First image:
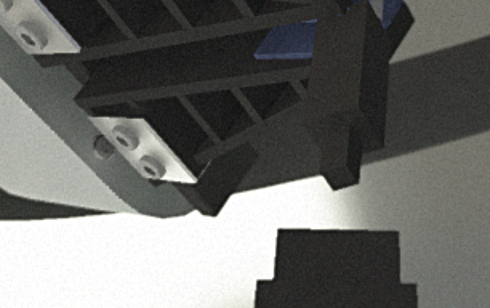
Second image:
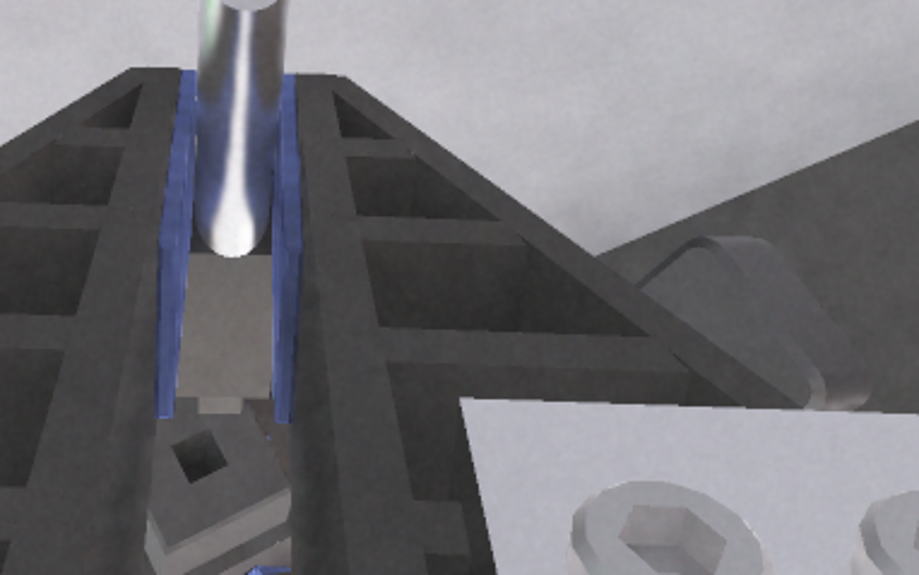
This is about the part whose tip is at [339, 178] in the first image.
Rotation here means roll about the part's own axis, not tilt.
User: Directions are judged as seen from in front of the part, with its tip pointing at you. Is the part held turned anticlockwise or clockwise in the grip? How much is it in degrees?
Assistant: Clockwise, 2 degrees
